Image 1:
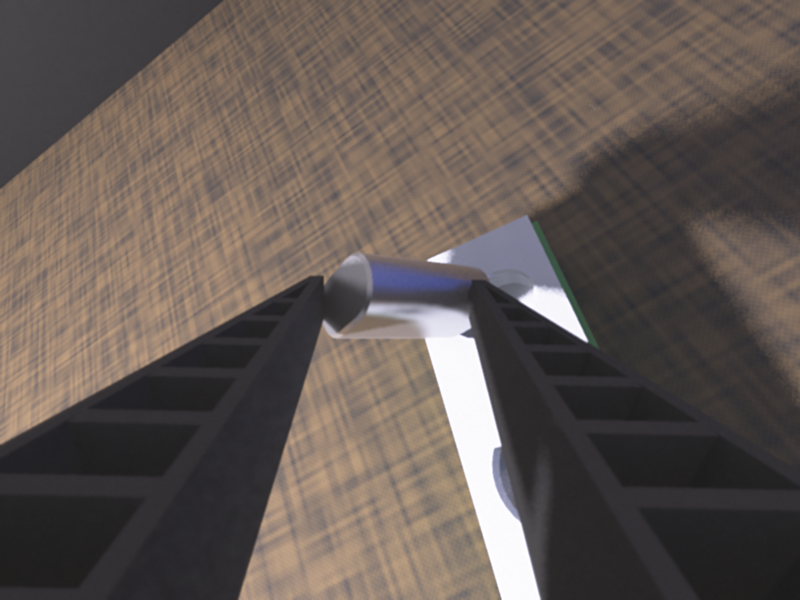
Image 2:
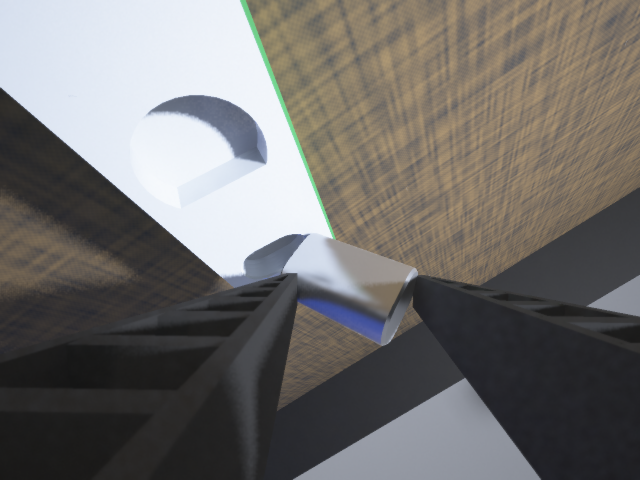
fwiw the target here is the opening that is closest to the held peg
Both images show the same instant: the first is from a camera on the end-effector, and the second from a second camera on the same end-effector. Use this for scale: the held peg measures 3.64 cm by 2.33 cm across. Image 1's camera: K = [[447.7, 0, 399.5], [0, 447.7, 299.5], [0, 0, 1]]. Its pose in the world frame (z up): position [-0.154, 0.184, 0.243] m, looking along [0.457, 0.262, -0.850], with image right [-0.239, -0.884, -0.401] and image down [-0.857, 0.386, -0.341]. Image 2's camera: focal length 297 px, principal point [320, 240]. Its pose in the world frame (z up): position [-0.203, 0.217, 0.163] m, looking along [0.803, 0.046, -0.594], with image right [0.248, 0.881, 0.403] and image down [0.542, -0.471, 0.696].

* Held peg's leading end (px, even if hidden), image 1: [461, 303]
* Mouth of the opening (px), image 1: [490, 303]
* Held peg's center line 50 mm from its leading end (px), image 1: [352, 297]
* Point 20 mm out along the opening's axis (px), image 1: [478, 285]
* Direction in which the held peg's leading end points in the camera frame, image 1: [0.82, 0.05, 0.57]
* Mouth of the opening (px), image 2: [276, 257]
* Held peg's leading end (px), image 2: [300, 263]
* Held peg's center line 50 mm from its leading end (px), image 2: [393, 303]
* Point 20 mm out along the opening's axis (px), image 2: [289, 287]
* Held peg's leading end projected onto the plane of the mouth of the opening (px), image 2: [293, 249]
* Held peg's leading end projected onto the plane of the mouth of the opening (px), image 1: [468, 311]
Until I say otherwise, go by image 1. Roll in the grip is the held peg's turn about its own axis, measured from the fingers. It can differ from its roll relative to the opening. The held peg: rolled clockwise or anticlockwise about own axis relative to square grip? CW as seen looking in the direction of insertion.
Anticlockwise
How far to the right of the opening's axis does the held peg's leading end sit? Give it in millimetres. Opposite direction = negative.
-10
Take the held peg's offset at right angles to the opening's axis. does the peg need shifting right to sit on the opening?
yes
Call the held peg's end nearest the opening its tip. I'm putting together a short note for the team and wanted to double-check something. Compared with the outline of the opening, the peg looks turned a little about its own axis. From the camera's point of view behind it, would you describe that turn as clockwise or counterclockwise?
Clockwise
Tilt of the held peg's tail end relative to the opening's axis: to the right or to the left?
Left
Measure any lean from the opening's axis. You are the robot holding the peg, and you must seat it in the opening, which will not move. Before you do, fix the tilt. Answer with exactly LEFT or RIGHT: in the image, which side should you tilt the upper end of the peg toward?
RIGHT
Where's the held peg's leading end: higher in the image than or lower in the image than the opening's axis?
Lower
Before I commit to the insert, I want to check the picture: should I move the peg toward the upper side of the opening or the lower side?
Move it toward the upper side in the picture.
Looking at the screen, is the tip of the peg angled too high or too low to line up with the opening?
Too high
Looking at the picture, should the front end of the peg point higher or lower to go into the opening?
lower
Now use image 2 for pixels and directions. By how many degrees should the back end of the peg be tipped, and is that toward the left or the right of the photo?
34°, toward the left.
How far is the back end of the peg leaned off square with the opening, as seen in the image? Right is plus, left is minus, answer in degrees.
34°
